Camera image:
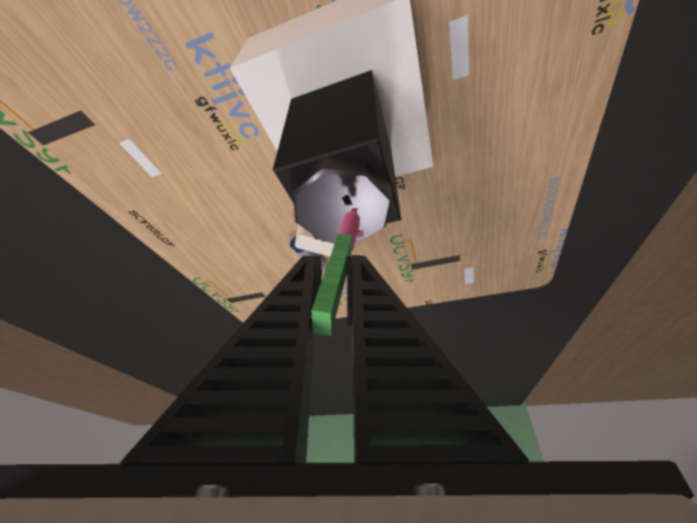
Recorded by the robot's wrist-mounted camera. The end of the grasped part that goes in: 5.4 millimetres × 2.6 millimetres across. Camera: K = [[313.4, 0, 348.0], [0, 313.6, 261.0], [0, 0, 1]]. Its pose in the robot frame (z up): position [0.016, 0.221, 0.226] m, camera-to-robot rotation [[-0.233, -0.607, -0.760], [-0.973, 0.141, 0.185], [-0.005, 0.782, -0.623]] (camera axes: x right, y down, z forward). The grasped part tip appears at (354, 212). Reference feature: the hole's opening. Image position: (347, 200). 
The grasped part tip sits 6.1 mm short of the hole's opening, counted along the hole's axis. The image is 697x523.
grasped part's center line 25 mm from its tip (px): (343, 248)
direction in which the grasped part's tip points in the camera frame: [0.16, -0.62, 0.76]
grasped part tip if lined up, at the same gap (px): (346, 210)
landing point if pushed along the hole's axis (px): (354, 203)

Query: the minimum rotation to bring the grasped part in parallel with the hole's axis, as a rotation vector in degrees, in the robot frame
[6, -14, 0]

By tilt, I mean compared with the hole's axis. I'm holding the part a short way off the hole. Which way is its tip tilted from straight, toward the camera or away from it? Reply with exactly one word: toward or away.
away

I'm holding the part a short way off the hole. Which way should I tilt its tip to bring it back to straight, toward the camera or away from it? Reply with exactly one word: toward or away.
toward

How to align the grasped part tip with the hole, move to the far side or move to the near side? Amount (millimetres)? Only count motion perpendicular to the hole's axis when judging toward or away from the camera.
1.4 mm to the near side

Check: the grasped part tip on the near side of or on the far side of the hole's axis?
far side

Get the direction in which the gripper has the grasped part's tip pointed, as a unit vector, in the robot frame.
[-0.24, -0.11, -0.97]

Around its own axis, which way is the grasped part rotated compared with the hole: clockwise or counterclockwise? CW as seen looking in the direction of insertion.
clockwise

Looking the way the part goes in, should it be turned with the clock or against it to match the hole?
Against it

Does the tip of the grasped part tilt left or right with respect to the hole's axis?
right

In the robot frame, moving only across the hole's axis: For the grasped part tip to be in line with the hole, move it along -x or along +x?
+x
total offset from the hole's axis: 3.3 mm
